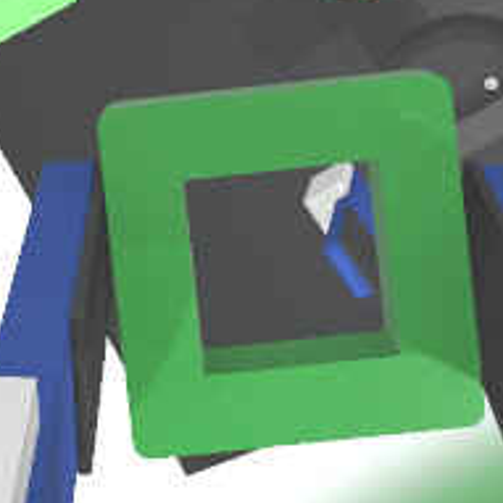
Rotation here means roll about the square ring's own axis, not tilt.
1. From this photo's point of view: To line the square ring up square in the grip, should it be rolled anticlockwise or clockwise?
clockwise
